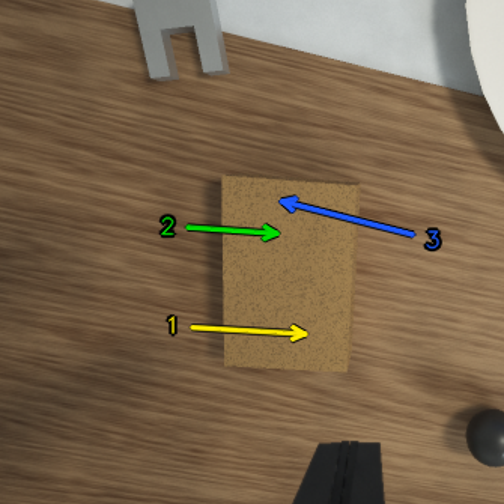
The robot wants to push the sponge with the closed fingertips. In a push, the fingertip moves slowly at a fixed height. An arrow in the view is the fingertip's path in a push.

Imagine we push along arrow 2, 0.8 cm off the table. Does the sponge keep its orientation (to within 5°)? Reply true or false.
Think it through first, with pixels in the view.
The push goes from (188, 227) to (276, 233).
In the view, it goes mostly right.
The center of mass is at (293, 272). Projected to the push's height, it's at (296, 269).
The push's line passes above the center of mass.
Pushing right, above the center of mass, turns it clockwise.
Answer: false
